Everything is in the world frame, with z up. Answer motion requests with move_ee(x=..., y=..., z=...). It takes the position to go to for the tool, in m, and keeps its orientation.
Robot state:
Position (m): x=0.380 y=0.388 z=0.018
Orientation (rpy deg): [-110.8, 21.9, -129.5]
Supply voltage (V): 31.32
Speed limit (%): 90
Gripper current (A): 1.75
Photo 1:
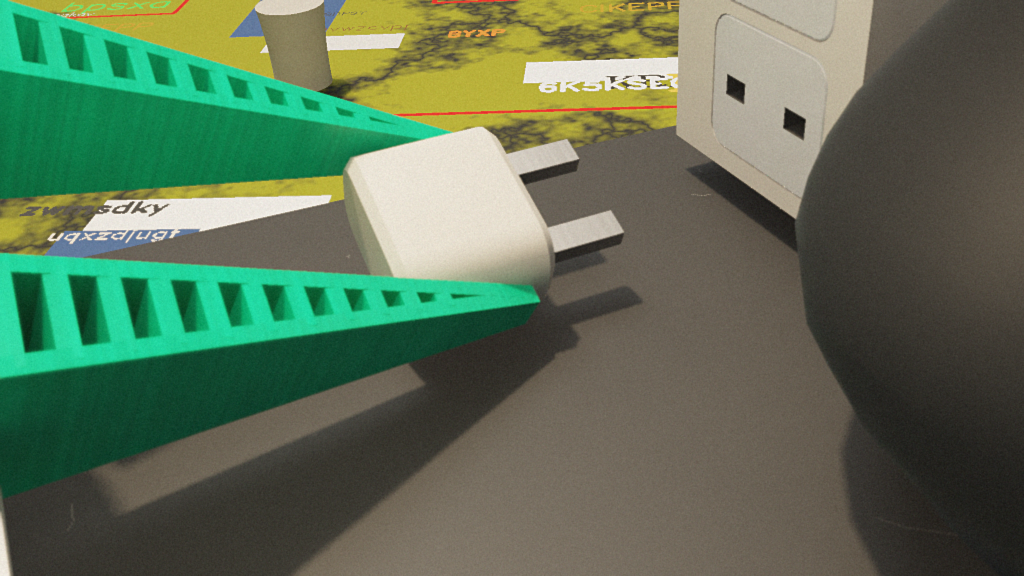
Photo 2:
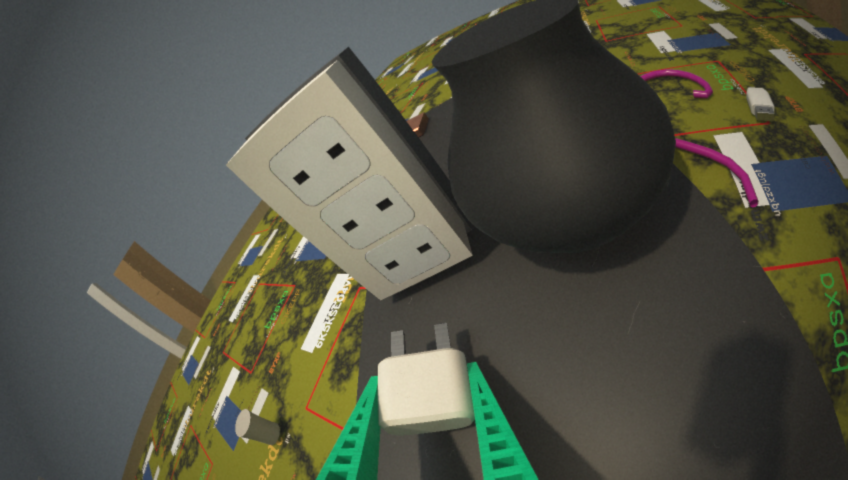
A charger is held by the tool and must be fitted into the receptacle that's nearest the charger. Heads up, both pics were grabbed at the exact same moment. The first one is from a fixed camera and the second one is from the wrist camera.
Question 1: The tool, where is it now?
x=0.380 y=0.388 z=0.018
